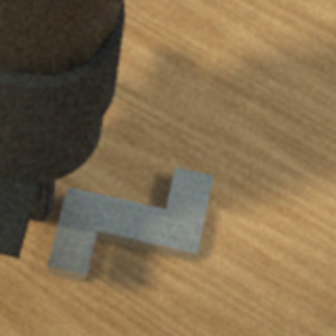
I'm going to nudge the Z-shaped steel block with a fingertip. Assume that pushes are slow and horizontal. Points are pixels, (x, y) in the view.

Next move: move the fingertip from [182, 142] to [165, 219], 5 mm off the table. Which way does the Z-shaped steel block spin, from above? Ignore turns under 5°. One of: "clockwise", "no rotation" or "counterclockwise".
clockwise
